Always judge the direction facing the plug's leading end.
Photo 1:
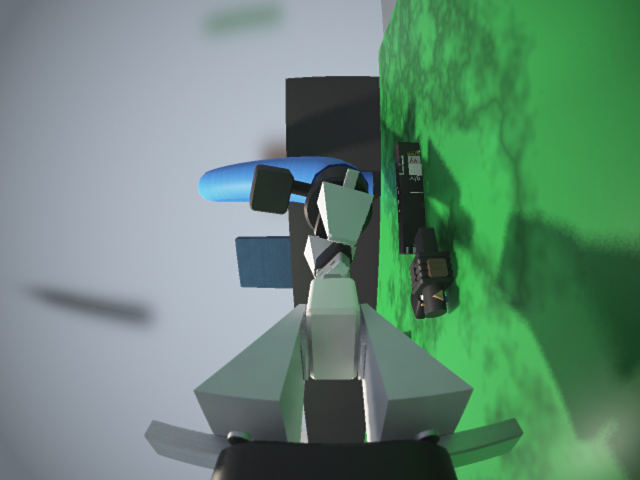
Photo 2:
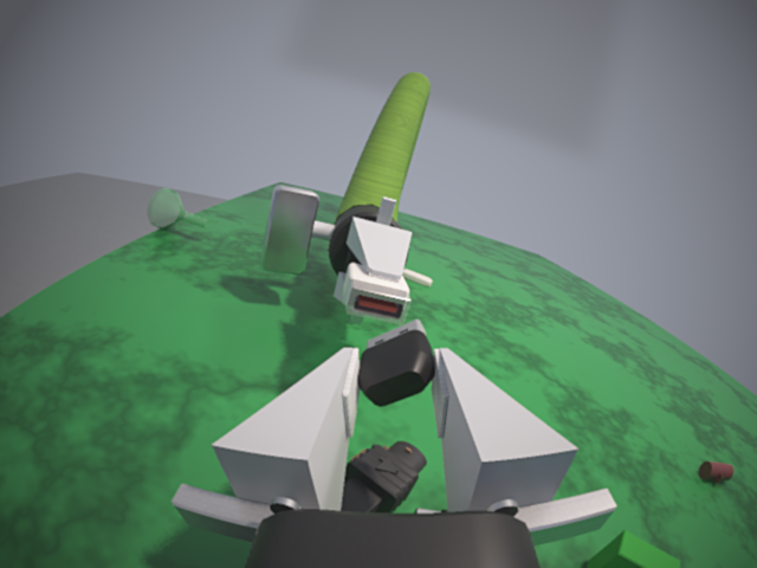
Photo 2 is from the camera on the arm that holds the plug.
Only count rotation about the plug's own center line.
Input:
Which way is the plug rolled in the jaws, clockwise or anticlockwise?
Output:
clockwise
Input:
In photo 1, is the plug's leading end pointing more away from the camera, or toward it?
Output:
toward
